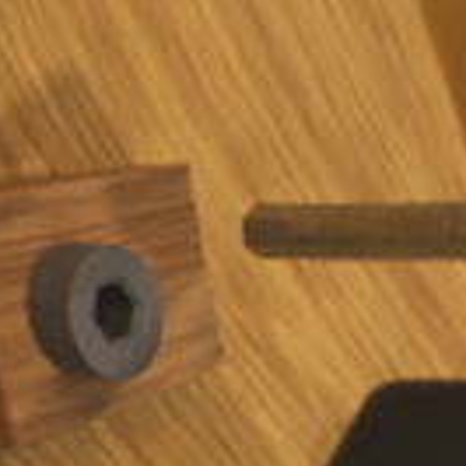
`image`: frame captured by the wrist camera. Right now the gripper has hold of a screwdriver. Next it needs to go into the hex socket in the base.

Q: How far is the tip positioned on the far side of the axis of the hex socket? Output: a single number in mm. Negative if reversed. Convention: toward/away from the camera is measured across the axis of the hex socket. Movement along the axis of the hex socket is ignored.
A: 21.4

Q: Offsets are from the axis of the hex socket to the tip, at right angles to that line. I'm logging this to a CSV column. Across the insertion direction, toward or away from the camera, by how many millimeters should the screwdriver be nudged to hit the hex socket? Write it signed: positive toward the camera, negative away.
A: 21.4

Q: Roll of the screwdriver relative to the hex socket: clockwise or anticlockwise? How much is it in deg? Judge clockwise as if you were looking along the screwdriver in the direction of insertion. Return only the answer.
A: anticlockwise, 23.1°

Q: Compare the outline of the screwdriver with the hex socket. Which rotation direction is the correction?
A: Clockwise
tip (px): (255, 231)
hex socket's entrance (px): (118, 312)
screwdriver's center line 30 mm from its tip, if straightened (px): (414, 225)

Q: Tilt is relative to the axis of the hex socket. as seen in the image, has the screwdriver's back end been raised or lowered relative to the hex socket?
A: it's been lowered.

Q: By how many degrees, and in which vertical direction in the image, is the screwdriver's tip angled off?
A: 1.8° up
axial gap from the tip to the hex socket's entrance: 10.1 mm
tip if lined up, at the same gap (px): (164, 315)
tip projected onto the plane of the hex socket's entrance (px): (209, 232)
